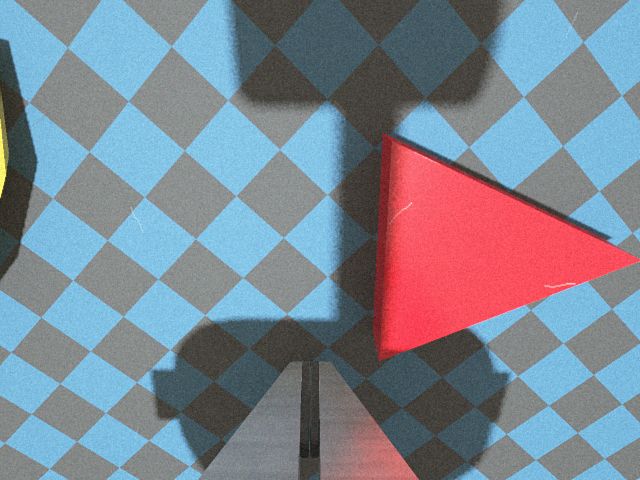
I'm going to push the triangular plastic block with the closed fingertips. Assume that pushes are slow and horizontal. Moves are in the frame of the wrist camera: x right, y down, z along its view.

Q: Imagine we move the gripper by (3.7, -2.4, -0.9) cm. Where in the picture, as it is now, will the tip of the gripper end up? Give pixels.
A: (457, 283)

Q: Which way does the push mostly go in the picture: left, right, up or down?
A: right

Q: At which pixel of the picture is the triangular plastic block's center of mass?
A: (461, 250)

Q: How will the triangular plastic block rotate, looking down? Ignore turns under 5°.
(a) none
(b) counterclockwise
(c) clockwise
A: b
